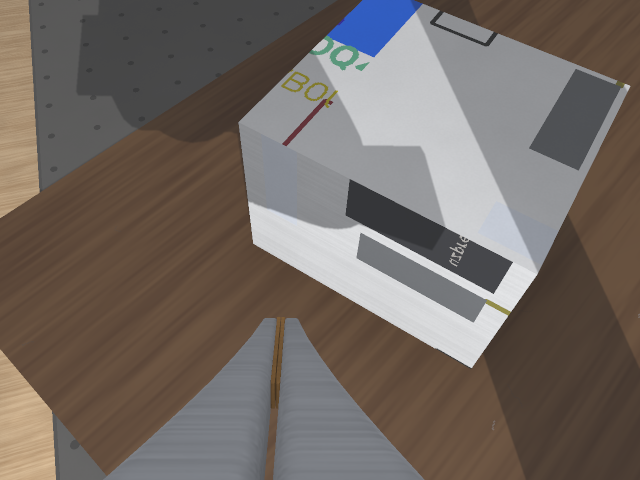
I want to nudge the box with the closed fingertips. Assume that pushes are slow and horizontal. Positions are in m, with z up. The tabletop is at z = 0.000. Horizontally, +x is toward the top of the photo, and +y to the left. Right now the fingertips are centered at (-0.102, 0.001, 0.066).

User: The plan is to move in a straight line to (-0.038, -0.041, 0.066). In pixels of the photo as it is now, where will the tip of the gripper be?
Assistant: (417, 151)

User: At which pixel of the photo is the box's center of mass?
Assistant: (422, 172)

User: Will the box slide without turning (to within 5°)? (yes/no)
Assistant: yes
